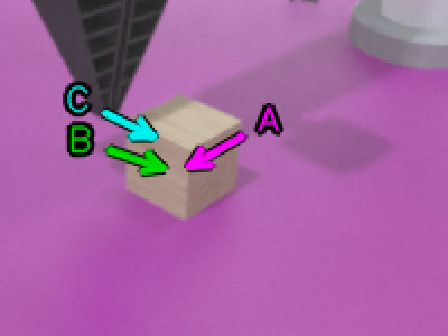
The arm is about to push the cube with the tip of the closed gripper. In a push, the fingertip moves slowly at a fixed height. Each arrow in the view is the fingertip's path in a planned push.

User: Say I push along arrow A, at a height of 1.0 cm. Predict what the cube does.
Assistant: It slides along with almost no turn.

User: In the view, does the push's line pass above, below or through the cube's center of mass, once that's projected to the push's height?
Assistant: Through it

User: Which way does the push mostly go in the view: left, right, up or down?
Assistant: left

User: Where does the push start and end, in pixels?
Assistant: From (242, 136) to (190, 166)
